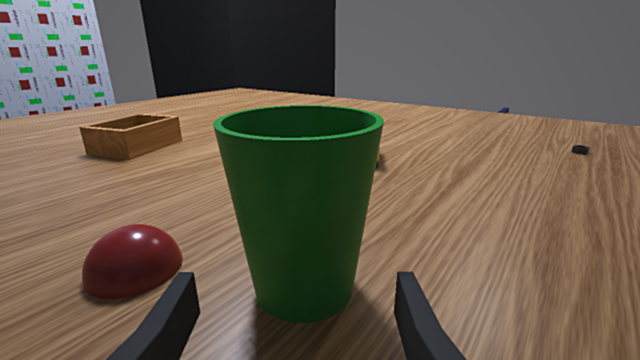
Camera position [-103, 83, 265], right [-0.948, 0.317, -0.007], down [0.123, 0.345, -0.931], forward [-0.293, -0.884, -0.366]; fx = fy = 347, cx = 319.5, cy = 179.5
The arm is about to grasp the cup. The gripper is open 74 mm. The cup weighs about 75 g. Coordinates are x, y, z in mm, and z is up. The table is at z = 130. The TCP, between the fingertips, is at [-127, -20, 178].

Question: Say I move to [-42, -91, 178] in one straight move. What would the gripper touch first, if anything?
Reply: Nothing

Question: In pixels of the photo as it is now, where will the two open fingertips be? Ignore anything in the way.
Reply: [11, 238] and [164, 238]
